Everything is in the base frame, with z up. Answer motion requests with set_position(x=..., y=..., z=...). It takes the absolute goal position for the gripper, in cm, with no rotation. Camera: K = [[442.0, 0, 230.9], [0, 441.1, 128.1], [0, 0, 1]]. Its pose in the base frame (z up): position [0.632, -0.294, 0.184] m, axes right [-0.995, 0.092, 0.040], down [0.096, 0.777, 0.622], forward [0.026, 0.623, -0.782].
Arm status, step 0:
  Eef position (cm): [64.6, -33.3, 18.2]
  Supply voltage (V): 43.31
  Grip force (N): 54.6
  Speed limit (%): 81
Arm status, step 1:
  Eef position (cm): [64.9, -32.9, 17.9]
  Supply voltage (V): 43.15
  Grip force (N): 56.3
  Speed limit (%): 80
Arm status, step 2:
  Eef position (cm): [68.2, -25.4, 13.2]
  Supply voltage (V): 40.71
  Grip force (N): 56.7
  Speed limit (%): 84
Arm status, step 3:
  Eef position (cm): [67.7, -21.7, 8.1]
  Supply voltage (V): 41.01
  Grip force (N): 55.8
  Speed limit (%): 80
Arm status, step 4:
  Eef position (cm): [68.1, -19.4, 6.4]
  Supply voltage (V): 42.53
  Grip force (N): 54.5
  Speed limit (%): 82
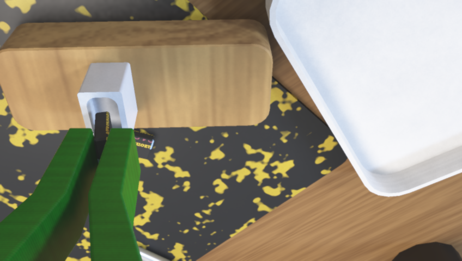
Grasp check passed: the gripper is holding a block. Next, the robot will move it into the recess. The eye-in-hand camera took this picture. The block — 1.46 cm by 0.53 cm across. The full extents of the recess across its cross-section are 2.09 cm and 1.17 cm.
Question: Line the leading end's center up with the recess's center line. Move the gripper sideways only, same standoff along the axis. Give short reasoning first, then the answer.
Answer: Now at [68.1, -19.4, 6.4]
Move by [0.0, -0.2, 0.0]
x: 68.1 + 0.0 = 68.1
y: -19.4 - 0.2 = -19.6
z: 6.4 + 0.0 = 6.4
Answer: set_position(x=68.1, y=-19.6, z=6.4)
